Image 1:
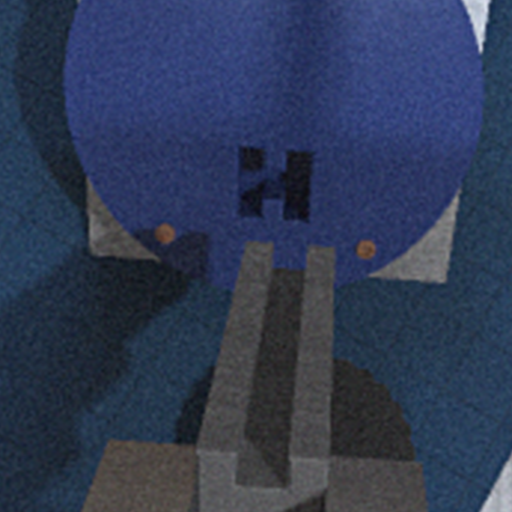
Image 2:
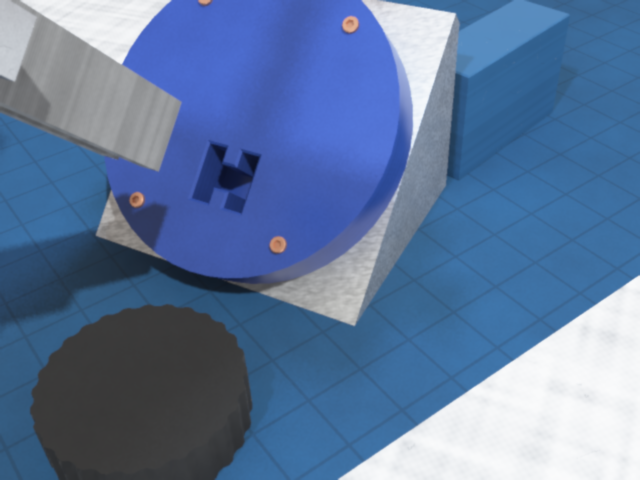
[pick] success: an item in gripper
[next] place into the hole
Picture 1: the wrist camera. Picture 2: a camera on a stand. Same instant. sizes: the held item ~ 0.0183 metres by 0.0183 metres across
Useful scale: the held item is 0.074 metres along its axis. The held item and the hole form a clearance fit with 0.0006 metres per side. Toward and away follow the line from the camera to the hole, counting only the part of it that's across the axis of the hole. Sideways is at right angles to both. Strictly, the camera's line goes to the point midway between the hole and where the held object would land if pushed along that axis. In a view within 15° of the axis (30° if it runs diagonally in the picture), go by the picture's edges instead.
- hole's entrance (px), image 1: (273, 186)
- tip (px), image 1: (288, 282)
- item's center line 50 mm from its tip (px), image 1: (271, 414)
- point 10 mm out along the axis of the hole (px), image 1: (270, 199)
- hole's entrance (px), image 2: (224, 177)
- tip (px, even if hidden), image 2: (142, 129)
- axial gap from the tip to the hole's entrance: 59 mm
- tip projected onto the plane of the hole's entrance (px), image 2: (243, 181)
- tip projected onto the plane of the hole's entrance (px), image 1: (300, 187)
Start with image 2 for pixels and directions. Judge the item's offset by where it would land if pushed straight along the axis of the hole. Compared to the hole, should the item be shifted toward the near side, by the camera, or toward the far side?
Toward the far side, 7 mm.
